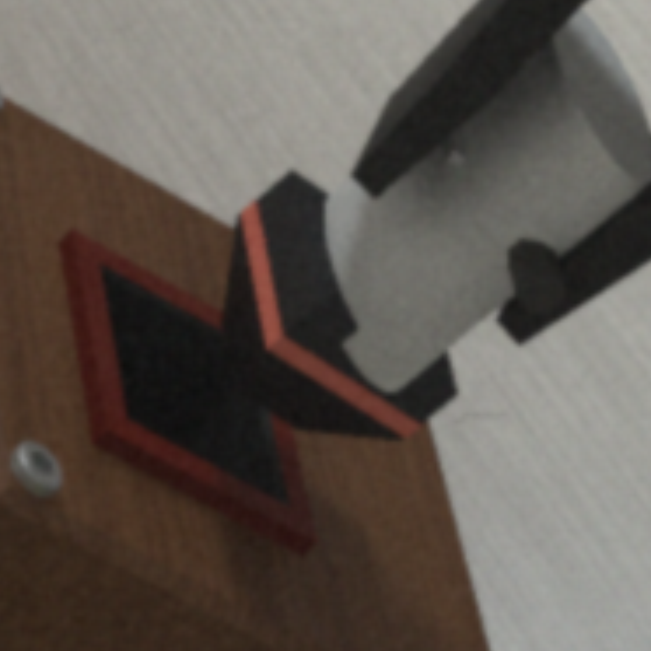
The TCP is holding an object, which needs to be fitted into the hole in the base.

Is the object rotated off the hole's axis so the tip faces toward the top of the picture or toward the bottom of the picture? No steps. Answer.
up
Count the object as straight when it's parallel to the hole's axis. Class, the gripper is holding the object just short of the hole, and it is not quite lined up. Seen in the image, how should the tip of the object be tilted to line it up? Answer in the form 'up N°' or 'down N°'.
down 2°
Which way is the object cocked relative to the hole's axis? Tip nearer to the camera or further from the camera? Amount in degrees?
1° nearer
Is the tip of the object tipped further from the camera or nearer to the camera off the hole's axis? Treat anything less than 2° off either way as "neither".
neither
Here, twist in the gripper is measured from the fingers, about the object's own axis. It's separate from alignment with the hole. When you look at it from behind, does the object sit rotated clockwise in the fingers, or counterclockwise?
counterclockwise
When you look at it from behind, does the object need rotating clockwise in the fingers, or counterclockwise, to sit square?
clockwise
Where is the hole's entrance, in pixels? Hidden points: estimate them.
(193,383)
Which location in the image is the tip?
(259,377)
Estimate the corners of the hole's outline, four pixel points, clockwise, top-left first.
(104,269), (251,351), (284,499), (131,417)
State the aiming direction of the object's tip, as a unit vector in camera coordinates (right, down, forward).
[-0.67, 0.67, 0.33]
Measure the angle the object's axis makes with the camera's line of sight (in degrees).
64
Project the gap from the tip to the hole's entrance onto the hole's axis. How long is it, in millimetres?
8.9 mm
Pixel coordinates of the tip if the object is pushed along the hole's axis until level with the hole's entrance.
(211,419)
